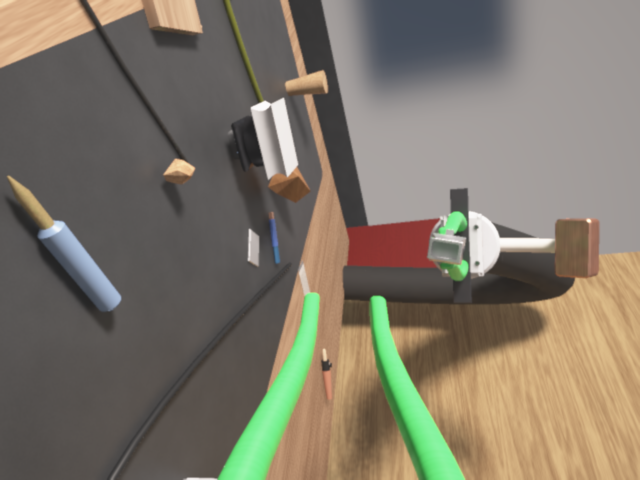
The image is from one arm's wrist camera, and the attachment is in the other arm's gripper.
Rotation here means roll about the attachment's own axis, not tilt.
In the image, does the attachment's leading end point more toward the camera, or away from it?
Toward

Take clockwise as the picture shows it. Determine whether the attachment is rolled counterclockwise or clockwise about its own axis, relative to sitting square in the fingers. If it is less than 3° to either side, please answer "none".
Clockwise

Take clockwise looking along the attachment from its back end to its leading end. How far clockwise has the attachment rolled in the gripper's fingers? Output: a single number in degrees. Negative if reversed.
-11
